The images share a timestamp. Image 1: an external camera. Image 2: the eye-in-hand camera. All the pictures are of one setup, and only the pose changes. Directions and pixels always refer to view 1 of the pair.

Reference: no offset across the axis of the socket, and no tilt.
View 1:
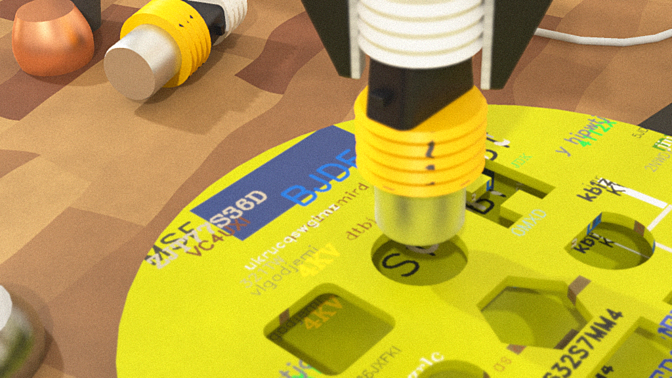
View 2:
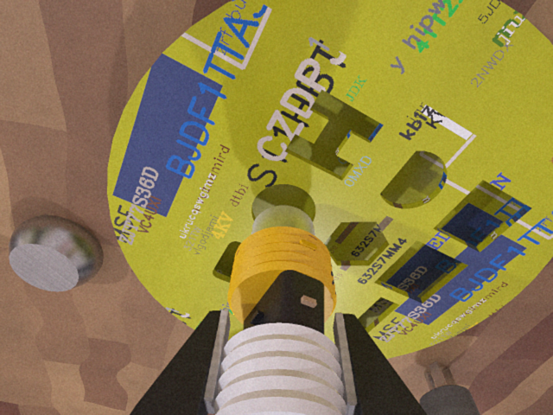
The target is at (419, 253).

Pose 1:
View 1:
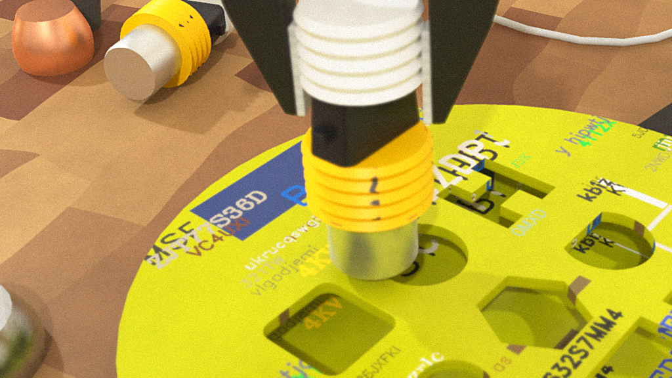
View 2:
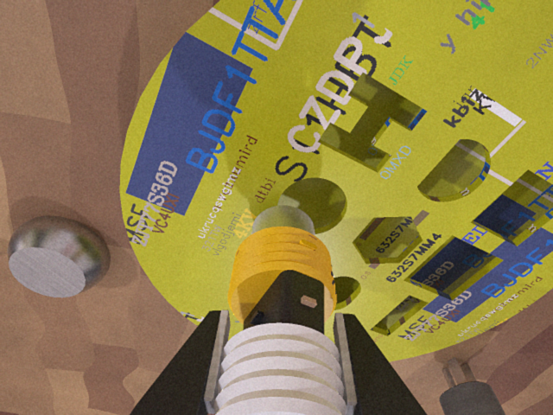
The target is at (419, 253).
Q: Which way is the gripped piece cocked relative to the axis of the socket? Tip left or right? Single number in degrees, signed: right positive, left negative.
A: 2
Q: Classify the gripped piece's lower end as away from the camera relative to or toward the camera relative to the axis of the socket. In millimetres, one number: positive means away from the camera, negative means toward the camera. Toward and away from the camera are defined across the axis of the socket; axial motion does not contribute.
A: -4.7
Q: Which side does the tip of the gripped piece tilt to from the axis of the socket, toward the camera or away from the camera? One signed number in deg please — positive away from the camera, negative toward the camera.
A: -1
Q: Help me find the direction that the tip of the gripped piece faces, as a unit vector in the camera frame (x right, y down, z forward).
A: [0.07, 0.82, 0.56]

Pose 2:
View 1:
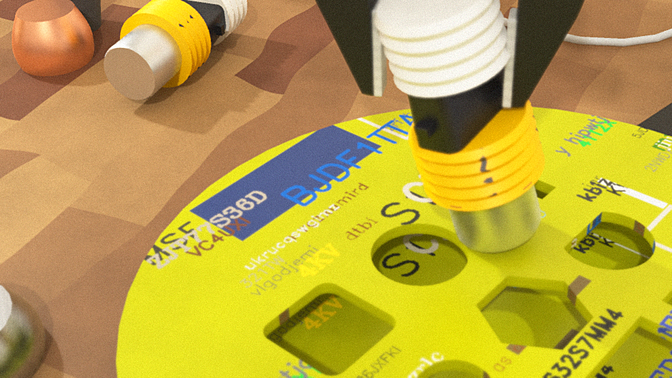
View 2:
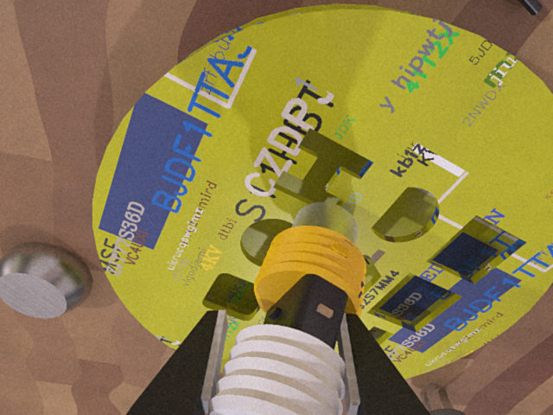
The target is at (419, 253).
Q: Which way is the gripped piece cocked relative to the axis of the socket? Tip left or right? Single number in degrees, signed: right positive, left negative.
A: 15
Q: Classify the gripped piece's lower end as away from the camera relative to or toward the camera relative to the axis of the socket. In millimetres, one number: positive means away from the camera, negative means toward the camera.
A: 9.9
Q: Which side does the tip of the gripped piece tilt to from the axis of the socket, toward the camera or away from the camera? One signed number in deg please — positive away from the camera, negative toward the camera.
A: 3
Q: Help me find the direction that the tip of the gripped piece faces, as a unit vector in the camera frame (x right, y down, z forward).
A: [0.31, 0.77, 0.56]

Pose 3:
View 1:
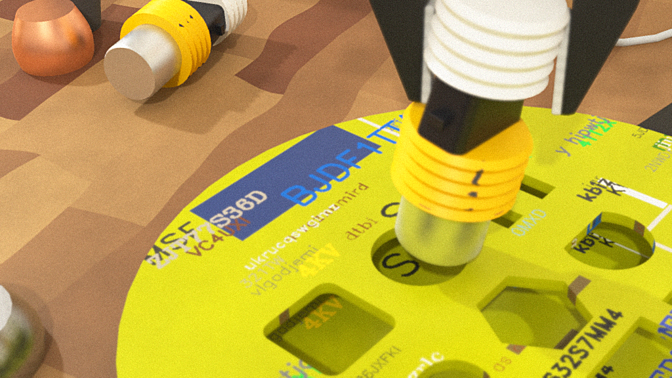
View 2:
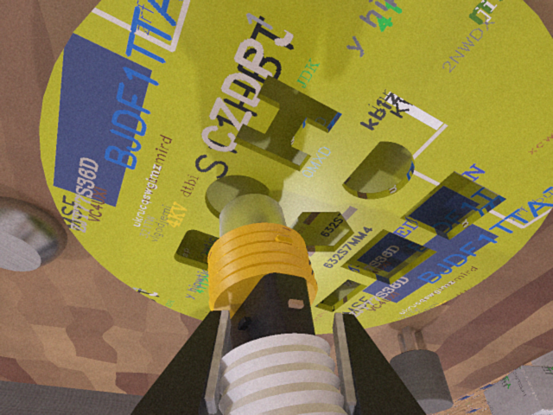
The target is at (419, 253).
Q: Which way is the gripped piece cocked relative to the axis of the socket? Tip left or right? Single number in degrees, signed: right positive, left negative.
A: -11
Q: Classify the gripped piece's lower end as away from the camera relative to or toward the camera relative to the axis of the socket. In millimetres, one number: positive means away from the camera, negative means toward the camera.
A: -1.4
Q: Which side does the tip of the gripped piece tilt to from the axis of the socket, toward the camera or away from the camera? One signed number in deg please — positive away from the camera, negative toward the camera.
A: 1
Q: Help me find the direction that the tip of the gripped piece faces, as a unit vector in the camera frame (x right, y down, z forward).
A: [-0.15, 0.78, 0.61]

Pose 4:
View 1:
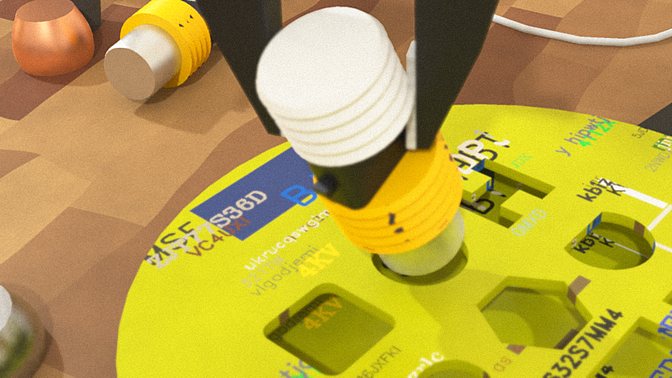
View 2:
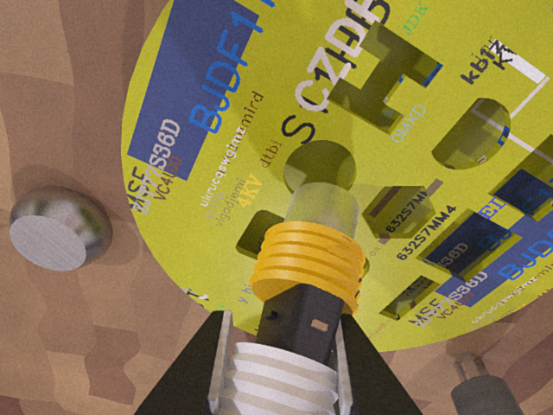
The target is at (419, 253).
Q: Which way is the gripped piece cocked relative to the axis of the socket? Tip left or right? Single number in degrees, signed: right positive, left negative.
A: 18
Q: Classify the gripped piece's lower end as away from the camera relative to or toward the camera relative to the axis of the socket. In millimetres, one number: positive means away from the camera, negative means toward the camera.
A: -6.0
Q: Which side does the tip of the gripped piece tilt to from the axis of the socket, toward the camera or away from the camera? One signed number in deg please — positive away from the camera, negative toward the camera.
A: 19
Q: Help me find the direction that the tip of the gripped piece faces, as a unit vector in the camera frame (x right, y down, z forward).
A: [0.36, 0.56, 0.75]

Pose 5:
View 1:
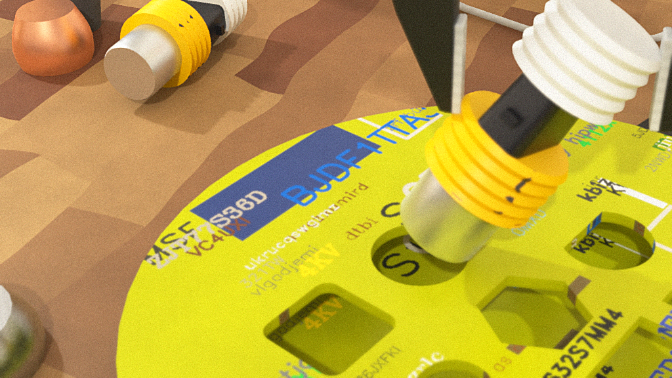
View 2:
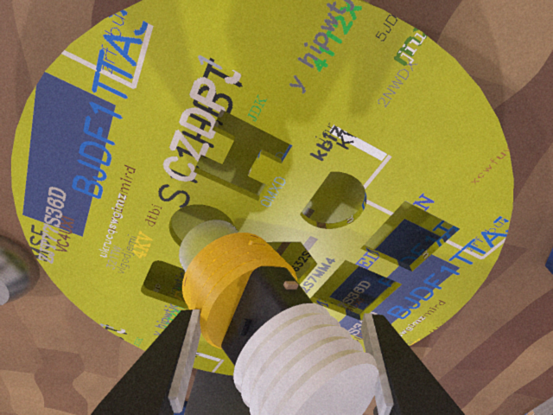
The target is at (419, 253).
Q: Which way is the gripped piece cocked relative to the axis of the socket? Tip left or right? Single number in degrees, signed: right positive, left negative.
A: -33
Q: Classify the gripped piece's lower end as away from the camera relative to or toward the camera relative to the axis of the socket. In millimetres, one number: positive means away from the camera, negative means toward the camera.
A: -0.7
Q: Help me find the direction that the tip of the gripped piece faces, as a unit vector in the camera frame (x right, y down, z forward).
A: [-0.51, 0.68, 0.52]
